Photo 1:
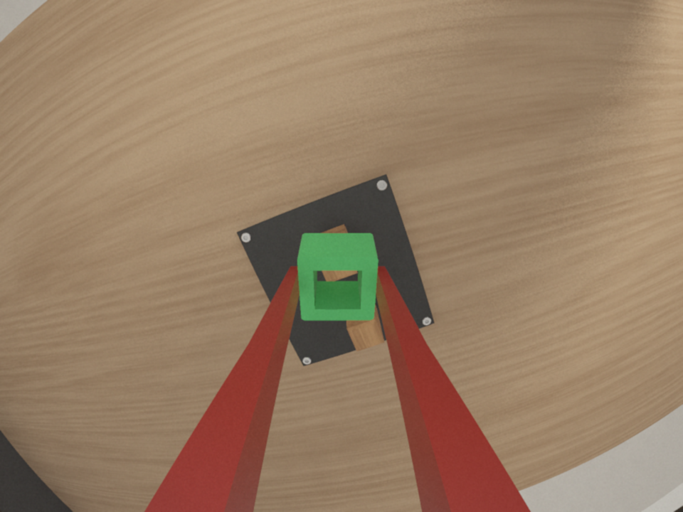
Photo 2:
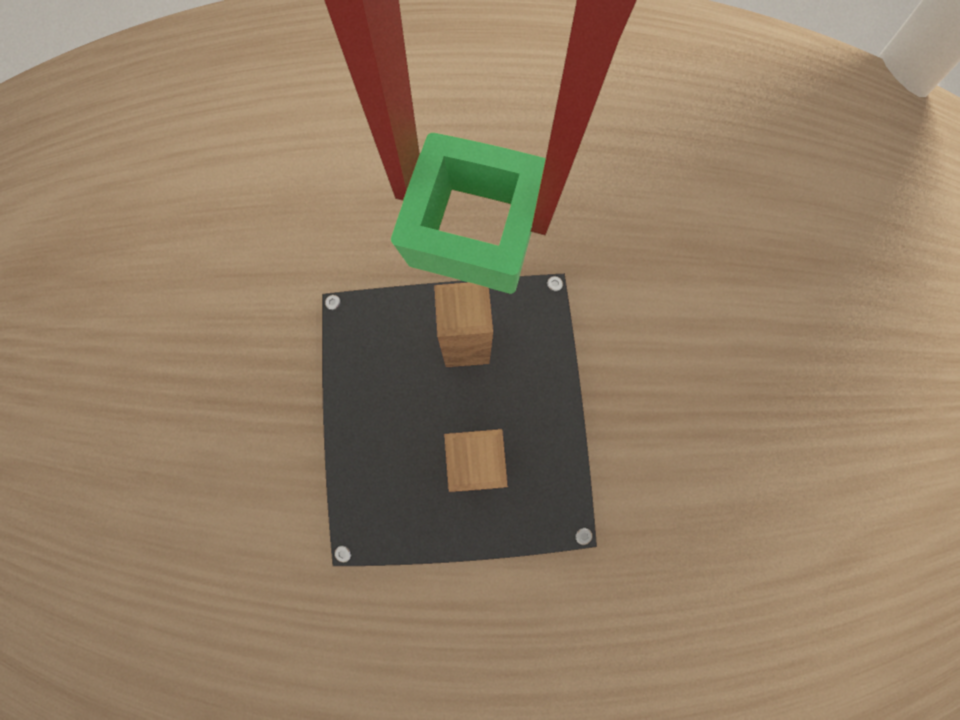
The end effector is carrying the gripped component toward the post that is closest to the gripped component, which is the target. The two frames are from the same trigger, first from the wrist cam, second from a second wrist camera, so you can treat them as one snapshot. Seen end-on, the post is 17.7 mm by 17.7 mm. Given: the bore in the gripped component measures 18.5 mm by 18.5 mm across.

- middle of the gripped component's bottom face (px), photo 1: (337, 263)
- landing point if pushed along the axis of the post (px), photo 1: (337, 243)

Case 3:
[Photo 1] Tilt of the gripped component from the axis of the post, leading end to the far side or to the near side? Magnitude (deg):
10° to the near side

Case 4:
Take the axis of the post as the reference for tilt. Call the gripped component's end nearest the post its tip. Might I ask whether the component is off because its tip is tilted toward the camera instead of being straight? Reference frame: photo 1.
Yes
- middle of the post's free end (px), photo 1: (336, 265)
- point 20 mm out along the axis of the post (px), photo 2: (461, 282)
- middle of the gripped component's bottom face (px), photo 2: (475, 228)
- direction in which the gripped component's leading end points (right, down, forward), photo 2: [0.05, 0.07, 1.00]
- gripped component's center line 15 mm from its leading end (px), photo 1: (337, 282)
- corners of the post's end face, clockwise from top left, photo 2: (440, 288), (482, 284), (486, 324), (443, 328)

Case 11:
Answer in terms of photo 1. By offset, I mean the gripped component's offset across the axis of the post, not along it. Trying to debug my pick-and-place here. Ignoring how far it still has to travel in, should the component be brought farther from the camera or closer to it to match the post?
Farther

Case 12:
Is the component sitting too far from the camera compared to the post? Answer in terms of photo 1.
No
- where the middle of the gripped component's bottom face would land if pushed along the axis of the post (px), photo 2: (475, 272)

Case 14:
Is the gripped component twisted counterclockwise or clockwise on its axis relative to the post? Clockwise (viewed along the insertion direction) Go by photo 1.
clockwise

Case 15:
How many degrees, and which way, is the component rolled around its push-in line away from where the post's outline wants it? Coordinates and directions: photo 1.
21° clockwise.

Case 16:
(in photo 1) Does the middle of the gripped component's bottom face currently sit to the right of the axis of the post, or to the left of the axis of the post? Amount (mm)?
0.5 mm right
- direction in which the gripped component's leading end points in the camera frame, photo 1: [0.00, -0.48, 0.88]
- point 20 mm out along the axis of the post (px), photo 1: (336, 279)
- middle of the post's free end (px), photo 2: (463, 306)
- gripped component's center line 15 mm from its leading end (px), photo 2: (471, 208)

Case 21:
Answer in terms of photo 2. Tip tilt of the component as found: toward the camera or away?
As found, the tip is tilted 10° away from the camera.

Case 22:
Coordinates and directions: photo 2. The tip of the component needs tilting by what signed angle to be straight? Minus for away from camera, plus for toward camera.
+10°

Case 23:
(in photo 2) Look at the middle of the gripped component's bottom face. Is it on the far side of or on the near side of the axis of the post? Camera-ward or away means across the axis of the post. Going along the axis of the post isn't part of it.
far side

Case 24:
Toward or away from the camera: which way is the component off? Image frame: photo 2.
Away from the camera
